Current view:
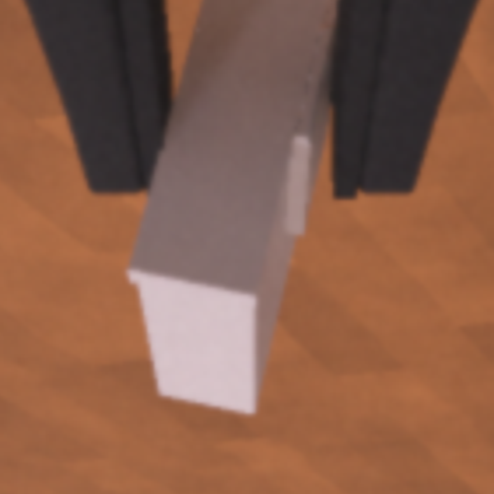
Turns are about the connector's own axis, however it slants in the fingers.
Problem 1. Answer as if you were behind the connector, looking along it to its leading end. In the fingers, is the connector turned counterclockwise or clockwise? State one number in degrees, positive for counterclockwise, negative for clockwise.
-13
